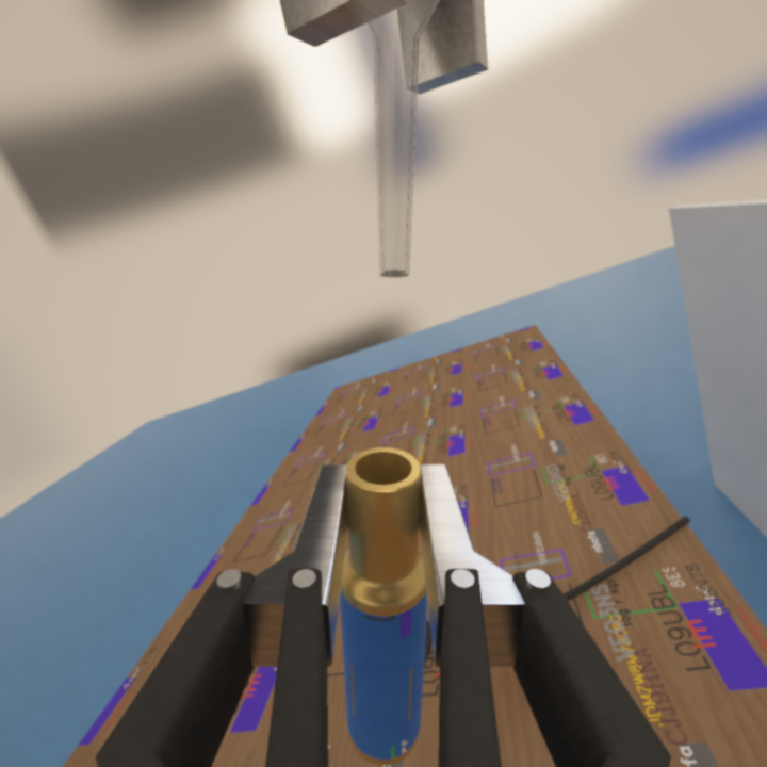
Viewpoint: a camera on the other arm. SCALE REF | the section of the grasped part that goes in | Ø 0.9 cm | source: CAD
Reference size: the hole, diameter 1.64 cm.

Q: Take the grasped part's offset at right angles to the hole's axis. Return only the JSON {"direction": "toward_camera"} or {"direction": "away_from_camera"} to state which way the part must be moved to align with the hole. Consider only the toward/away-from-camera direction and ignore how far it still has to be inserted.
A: {"direction": "toward_camera"}
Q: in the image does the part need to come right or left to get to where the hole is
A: left
